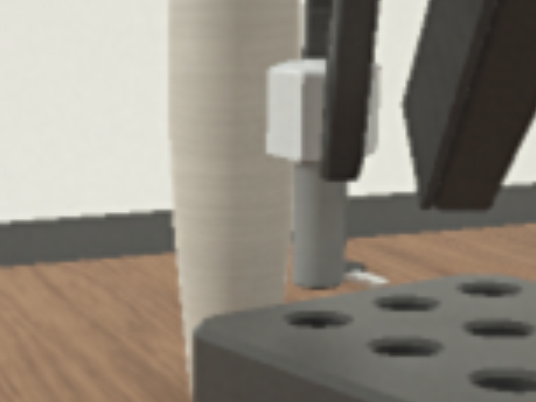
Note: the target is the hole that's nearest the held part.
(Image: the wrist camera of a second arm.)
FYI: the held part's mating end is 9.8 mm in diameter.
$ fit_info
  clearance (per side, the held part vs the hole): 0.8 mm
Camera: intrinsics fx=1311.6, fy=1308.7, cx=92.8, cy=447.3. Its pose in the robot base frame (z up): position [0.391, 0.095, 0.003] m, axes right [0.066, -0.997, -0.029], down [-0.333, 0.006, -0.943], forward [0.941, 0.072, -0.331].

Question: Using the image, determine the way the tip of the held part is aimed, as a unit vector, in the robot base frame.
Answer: [0.06, 0.00, -1.00]
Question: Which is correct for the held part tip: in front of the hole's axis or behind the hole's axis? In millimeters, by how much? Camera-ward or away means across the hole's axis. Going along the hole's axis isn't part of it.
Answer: Unclear from this view: somewhere between 11 mm in front and 1 mm behind. I'd look again from closer, or from another side.
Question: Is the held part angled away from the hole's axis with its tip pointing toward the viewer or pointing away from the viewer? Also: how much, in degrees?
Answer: Away, 4°
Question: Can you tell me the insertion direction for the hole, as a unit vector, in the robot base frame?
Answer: [0.00, 0.00, -1.00]
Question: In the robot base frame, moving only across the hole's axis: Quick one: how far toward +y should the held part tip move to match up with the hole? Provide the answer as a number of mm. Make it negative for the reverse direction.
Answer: 0
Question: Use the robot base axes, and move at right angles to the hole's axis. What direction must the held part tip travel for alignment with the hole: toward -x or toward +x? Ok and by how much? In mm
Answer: Can't tell exactly from this view: probably between 8 mm -x and 3 mm +x. I'd look again from closer, or from another side.
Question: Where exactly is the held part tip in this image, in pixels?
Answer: [318, 283]
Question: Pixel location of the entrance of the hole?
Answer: [317, 319]
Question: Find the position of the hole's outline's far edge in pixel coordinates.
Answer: [317, 312]
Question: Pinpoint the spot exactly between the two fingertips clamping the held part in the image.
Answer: [327, 171]
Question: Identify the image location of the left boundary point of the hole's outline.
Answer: [286, 318]
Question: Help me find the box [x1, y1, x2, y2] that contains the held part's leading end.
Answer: [295, 277, 340, 289]
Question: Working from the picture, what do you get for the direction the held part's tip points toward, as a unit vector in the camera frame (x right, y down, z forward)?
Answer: [0.04, 0.92, 0.39]
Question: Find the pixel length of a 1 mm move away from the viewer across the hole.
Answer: 1.3
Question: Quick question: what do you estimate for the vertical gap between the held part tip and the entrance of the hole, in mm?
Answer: 7 mm
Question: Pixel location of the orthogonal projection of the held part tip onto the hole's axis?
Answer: [318, 282]
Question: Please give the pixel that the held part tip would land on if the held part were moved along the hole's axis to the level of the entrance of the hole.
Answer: [317, 320]
